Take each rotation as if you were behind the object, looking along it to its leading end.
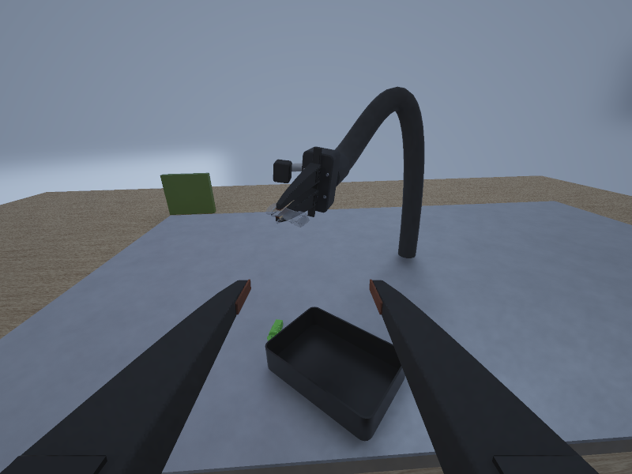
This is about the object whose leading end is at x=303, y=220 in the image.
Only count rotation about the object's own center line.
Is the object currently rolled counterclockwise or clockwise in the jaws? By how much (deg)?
24° clockwise
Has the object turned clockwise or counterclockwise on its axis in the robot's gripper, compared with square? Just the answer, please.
clockwise
